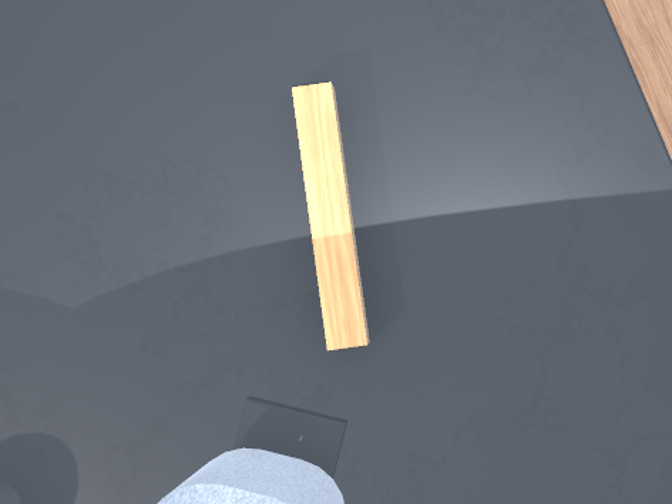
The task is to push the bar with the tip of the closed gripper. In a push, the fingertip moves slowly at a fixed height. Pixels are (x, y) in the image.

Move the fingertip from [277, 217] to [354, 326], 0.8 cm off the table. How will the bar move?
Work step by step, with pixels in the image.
In the image, it goes mostly down.
The center of mass is at [331, 216].
The push's line passes left of the center of mass.
Pushing down, left of the center of mass, turns it counterclockwise.
Answer: It slides, and turns counterclockwise by about 15° (seen from above).
